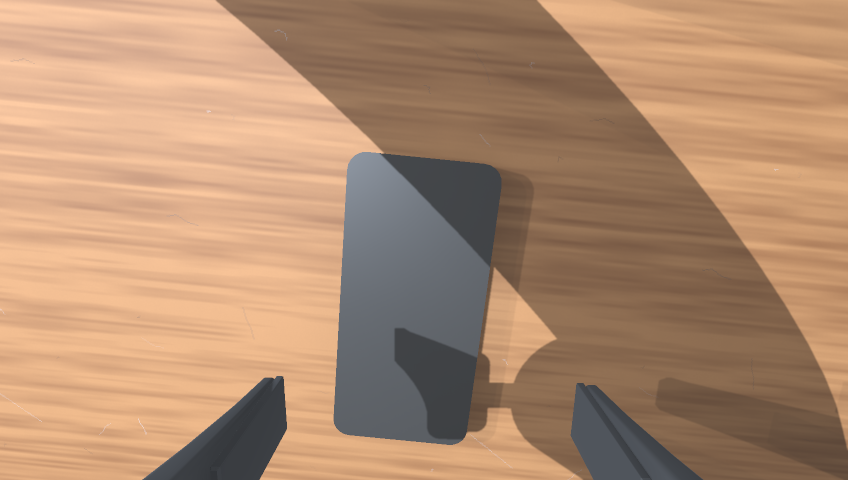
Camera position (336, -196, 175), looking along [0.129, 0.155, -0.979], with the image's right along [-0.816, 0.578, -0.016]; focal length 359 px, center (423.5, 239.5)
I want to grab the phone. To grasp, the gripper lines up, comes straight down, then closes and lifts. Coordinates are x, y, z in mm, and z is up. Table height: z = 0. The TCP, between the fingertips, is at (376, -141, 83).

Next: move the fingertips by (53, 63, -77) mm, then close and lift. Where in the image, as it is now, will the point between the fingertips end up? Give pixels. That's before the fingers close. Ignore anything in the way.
(415, 447)

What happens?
A finger catches its edge, and pushes it aside.
